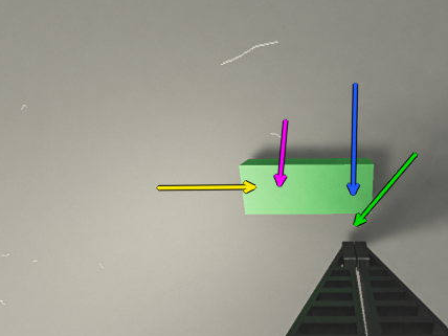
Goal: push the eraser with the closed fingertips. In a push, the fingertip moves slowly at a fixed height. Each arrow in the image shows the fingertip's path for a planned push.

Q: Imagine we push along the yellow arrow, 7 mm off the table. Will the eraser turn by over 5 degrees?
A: No.
